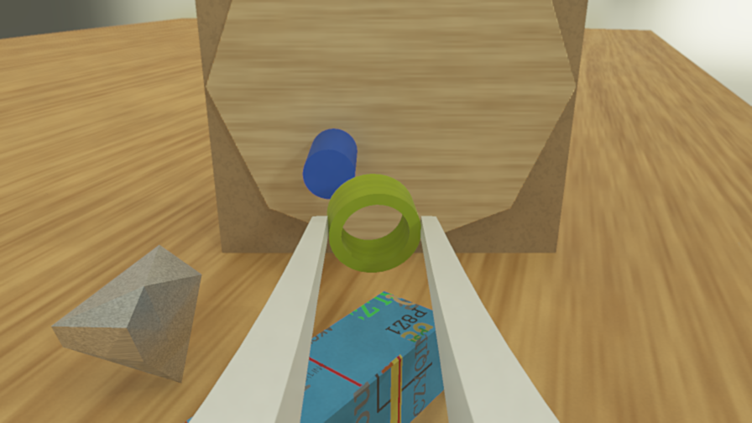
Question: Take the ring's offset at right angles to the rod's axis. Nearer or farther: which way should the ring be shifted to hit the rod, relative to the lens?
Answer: Nearer
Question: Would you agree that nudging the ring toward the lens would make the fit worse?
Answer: No
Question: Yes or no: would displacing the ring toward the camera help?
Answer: Yes
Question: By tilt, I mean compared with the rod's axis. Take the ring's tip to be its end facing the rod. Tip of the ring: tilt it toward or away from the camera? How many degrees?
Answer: Away, 7°
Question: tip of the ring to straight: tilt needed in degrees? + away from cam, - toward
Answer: +7°
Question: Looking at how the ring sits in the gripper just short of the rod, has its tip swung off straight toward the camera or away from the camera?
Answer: Its tip has swung 7° toward the camera.
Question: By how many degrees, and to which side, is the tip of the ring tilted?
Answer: 8° to the left
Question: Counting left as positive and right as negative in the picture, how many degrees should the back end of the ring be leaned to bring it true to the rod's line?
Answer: 8°
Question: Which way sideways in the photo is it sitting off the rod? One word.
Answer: right
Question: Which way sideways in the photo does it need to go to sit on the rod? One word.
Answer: left
